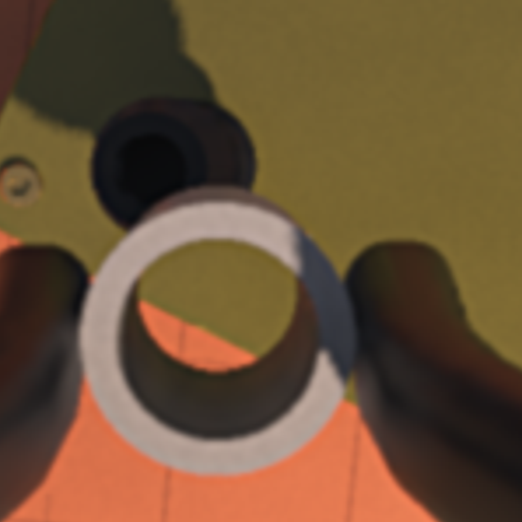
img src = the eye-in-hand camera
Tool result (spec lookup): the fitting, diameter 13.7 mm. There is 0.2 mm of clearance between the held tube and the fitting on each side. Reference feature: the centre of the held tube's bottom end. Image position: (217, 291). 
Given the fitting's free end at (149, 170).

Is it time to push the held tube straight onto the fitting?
No. Tilt the held tube's tail end 7 deg left, pivoting on its leading end. Shift the held tube 6.6 mm left and 10.7 mm up in the image. Then push it straight on.

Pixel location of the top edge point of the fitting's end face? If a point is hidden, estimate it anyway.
(150, 111)

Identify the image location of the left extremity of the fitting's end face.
(92, 170)

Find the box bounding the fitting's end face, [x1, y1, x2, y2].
[92, 111, 207, 228]

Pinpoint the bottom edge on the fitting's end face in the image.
(149, 228)

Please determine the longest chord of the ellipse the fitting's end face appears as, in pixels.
117 px

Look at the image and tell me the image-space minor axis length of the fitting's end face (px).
115 px

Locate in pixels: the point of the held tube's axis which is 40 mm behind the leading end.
(217, 329)

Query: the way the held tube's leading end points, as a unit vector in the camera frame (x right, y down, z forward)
[0.05, -0.08, 1.00]

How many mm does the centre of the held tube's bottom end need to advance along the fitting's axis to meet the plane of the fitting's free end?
Unclear from nearly end-on: about 0 to 19 mm. A side view would settle it.

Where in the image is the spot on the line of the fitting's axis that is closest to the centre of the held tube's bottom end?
(144, 171)

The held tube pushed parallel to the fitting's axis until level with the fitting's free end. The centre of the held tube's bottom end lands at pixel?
(222, 288)

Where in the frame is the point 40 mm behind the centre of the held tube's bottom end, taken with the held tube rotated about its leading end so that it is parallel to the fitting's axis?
(151, 330)
